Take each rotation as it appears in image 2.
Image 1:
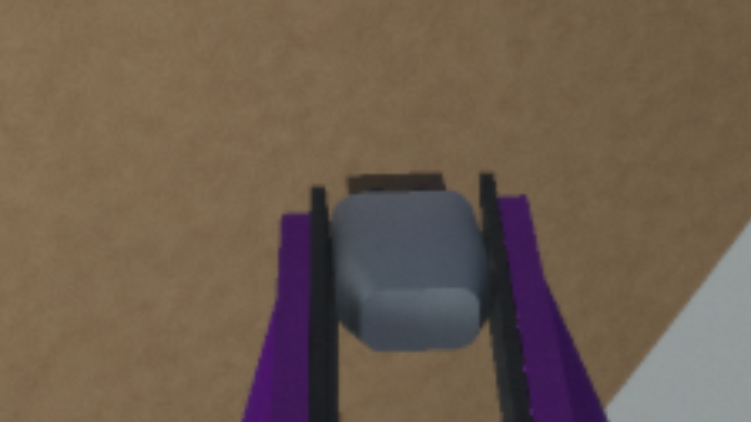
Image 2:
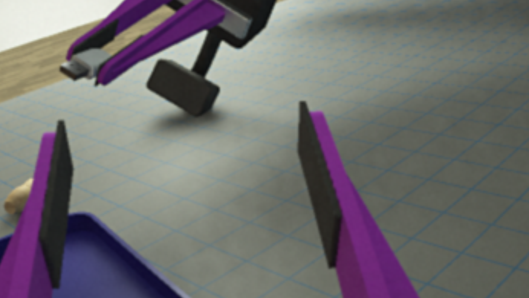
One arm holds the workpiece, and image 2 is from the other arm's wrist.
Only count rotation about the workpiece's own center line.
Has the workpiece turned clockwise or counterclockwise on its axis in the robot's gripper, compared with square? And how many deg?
4° counterclockwise
